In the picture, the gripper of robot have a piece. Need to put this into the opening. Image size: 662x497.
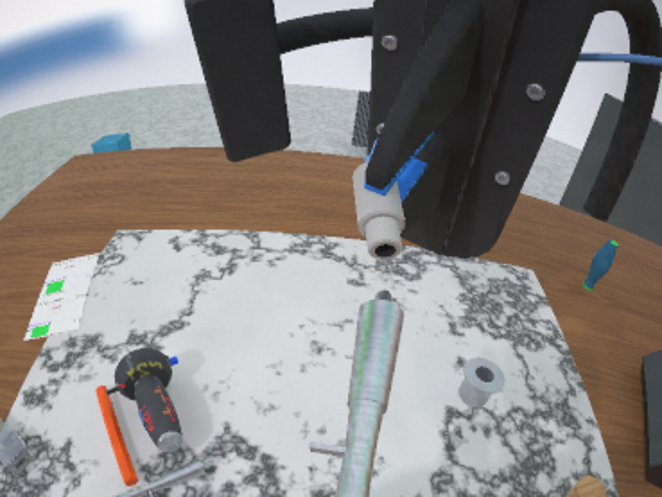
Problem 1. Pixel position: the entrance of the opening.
(385, 250)
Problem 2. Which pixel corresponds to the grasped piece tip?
(384, 293)
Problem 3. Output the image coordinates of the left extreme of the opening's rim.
(375, 252)
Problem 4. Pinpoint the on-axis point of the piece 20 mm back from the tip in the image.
(372, 374)
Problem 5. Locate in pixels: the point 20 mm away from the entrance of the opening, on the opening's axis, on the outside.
(396, 336)
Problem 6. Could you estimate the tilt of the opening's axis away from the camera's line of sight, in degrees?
52
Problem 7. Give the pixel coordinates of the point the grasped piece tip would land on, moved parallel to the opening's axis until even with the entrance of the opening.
(381, 267)
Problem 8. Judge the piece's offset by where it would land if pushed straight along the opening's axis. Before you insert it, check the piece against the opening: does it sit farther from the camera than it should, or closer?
Farther
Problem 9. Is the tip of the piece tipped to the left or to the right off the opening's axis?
Right
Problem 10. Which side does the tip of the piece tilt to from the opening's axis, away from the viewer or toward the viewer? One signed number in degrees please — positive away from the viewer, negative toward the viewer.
10
